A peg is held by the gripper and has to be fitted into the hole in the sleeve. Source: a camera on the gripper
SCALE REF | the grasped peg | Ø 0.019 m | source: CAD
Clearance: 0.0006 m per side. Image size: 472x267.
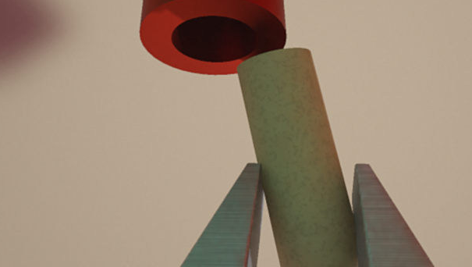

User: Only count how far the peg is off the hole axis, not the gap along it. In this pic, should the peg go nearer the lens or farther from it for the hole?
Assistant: Nearer

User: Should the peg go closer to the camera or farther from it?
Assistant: Closer

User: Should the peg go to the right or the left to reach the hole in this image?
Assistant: The left

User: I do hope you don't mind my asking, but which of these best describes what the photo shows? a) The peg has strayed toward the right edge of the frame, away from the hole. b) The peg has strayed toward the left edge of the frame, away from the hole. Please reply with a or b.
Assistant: a

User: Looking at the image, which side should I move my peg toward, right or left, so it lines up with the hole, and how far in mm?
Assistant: Left, 14 mm

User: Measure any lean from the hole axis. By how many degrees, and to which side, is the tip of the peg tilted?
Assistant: 11° to the left

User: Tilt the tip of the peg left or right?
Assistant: Right

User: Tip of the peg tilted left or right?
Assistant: Left

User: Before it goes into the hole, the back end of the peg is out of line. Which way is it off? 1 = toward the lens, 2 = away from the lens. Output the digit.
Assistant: 2

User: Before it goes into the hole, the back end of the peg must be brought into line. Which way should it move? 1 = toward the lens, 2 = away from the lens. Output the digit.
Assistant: 1

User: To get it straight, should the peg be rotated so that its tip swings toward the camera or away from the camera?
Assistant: Away from the camera
